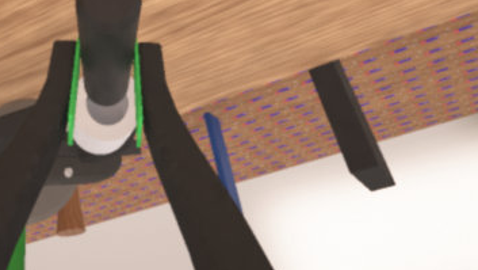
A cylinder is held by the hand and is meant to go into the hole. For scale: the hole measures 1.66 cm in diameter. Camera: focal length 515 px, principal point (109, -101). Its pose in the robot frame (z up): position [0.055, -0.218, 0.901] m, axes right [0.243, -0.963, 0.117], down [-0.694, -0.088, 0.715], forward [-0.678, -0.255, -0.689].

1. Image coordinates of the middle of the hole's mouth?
(107, 102)
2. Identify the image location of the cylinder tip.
(106, 84)
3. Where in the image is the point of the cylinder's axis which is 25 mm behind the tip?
(106, 63)
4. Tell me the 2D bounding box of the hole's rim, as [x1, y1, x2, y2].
[86, 80, 128, 125]
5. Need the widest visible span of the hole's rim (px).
45
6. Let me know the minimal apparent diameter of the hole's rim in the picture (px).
42
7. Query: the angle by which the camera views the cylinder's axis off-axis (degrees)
15
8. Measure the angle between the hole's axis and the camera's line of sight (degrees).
14
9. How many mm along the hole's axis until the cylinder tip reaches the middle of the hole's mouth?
Unclear from nearly end-on: roughly 5 to 28 mm. A look from the side would settle it.
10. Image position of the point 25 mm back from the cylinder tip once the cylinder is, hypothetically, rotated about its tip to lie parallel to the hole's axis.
(114, 62)
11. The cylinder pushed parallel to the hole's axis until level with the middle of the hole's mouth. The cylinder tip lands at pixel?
(100, 99)
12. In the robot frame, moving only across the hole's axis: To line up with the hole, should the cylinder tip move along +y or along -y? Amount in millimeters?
2.4 mm -y
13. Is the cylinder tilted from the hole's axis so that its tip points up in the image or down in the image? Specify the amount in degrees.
0°
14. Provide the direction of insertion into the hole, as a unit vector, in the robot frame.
[-0.97, -0.16, -0.18]
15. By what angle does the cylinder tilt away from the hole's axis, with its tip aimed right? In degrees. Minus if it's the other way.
+5
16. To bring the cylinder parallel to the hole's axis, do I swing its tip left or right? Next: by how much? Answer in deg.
5° left
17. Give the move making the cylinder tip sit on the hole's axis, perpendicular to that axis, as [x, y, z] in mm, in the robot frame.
[0.1, -2.4, 1.5]
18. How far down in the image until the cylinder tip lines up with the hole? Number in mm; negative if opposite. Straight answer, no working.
+1.2
